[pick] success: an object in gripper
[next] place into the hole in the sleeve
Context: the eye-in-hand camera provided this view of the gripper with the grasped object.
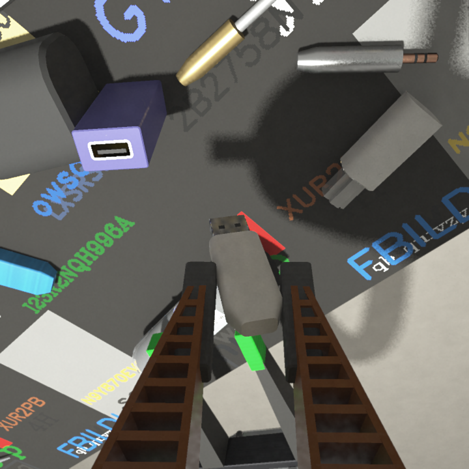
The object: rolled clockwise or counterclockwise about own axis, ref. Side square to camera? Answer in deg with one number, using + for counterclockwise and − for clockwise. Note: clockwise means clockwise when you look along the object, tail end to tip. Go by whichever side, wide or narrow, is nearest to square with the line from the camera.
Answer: -12
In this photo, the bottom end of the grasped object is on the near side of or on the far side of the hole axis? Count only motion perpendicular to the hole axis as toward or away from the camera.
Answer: Far side
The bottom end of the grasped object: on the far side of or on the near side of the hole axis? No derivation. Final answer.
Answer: Far side
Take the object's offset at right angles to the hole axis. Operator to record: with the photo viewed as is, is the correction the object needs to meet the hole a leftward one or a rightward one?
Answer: Leftward
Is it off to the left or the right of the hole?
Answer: right
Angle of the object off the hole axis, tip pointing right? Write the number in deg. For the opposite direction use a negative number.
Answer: -12
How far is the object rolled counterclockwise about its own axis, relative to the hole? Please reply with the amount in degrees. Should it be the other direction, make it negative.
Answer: -4
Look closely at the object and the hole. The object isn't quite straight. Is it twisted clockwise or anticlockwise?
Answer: clockwise
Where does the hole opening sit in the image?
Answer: [110, 150]
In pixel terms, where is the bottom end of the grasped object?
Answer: [226, 221]
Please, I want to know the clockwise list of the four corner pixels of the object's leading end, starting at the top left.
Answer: [208, 218], [244, 213], [244, 224], [209, 229]
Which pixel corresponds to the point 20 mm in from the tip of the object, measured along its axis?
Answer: [238, 259]
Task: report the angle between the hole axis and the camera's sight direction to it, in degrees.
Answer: 31
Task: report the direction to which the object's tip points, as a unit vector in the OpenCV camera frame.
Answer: [-0.20, -0.59, 0.78]
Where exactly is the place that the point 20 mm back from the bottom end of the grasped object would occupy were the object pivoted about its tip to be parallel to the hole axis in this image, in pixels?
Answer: [224, 260]
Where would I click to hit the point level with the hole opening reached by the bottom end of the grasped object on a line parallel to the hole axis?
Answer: [227, 204]
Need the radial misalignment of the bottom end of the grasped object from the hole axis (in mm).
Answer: 43.7
